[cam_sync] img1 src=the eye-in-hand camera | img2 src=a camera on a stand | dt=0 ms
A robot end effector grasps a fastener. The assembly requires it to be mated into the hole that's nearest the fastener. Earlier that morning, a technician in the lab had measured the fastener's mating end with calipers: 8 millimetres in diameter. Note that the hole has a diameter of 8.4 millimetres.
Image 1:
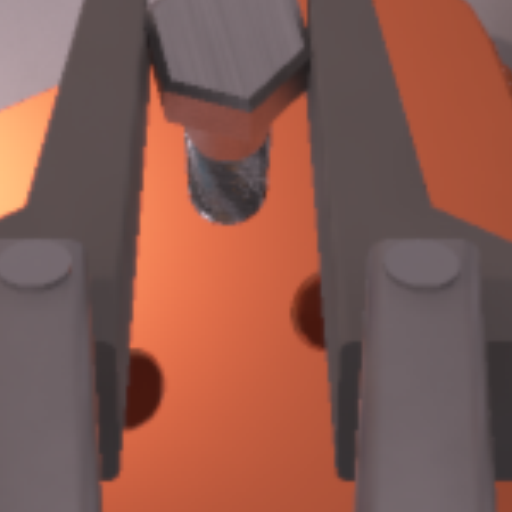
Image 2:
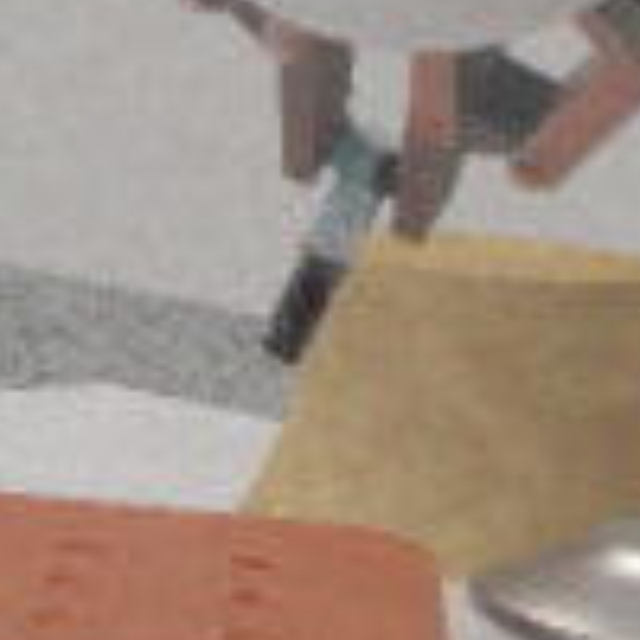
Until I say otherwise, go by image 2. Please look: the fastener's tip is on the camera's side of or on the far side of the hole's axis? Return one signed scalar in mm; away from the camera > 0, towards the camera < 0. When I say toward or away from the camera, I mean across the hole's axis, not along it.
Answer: +3.9

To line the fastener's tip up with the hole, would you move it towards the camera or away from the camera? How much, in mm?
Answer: 3.9 mm towards

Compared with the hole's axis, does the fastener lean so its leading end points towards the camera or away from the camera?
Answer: away

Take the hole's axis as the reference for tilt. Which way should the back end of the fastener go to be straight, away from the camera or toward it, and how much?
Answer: Away from the camera, 6 degrees.

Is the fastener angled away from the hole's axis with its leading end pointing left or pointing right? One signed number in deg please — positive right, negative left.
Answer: -21

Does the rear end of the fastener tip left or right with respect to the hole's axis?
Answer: right
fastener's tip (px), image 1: (227, 188)
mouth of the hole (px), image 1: (330, 309)
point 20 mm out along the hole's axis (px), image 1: (267, 257)
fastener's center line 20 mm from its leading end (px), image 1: (227, 109)
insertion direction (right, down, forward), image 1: [0.37, 0.46, 0.81]
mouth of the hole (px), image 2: (254, 562)
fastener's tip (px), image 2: (276, 356)
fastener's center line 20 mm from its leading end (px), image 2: (336, 238)
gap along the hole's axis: 30.3 mm
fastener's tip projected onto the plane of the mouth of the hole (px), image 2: (259, 558)
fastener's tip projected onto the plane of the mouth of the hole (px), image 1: (327, 274)

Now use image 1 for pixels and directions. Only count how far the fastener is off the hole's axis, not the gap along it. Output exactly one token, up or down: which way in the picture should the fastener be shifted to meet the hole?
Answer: down
